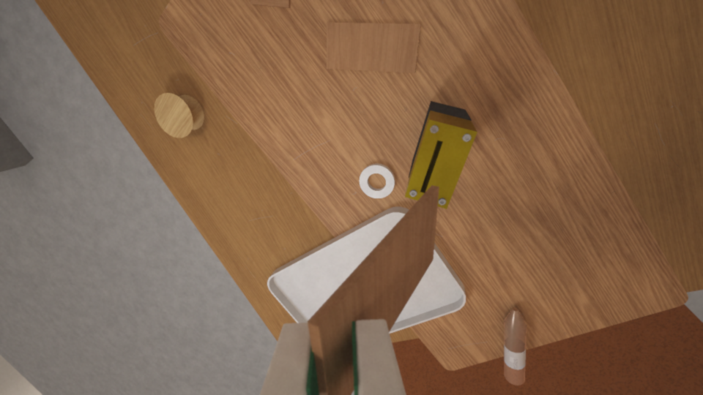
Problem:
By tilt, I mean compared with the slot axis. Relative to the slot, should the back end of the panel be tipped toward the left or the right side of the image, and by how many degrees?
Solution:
Toward the right side, 19 degrees
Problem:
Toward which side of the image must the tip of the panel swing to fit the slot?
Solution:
Left
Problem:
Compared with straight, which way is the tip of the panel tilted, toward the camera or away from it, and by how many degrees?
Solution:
Toward the camera, 2°
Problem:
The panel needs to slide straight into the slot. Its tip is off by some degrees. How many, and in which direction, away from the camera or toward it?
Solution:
2 degrees, toward the camera.
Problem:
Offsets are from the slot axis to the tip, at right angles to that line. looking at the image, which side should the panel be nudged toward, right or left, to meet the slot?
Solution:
left
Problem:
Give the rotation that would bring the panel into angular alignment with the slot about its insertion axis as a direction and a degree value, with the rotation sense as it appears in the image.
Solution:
clockwise 14 deg
